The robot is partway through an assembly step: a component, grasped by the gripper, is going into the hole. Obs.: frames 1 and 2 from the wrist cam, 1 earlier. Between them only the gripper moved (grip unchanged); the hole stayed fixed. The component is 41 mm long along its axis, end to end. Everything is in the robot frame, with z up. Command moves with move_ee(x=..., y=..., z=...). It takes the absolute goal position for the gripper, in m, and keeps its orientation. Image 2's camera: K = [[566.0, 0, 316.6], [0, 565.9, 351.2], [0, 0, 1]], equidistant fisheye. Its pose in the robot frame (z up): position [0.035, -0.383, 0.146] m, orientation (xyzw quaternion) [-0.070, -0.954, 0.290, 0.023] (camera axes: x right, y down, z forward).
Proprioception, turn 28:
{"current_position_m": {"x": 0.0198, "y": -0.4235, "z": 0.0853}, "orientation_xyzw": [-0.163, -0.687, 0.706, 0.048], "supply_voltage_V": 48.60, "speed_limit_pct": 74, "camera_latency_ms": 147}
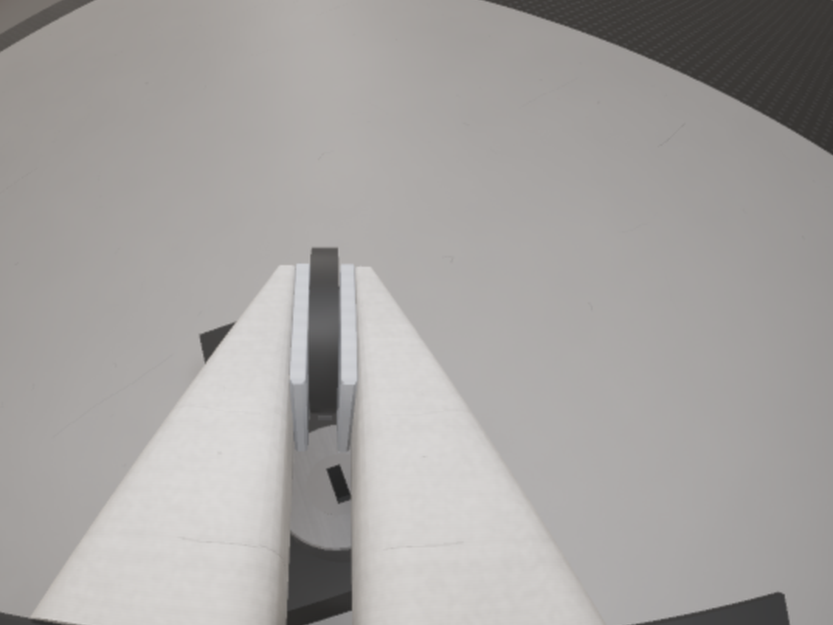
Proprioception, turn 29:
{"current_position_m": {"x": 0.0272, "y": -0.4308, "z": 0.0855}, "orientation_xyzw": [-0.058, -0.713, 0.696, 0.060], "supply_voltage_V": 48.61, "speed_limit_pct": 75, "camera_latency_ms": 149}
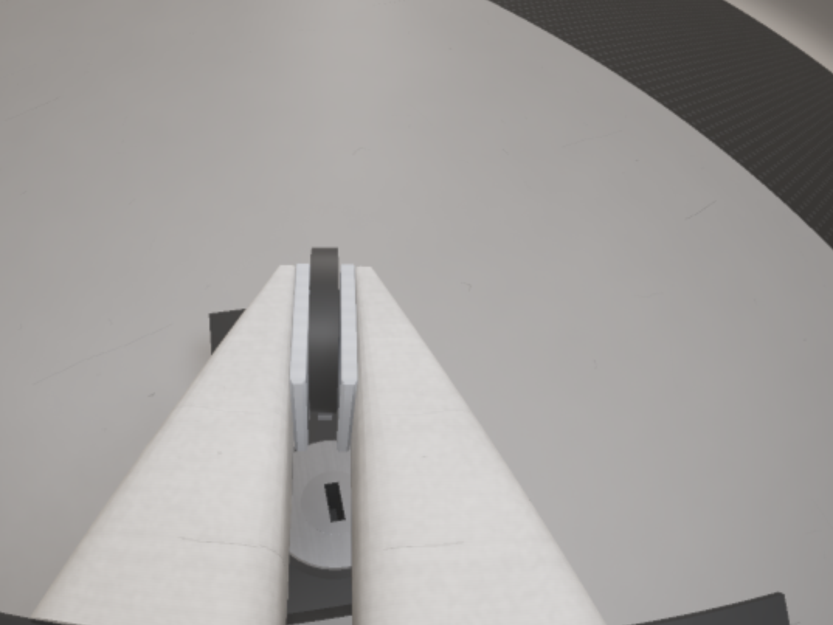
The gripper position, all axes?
{"x": 0.0272, "y": -0.4308, "z": 0.0855}
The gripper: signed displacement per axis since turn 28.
{"x": 0.0074, "y": -0.0073, "z": 0.0002}
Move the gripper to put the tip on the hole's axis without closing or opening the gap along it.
move_ee(x=0.0265, y=-0.4204, z=0.0855)
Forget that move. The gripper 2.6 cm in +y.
move_ee(x=0.0272, y=-0.4048, z=0.0855)
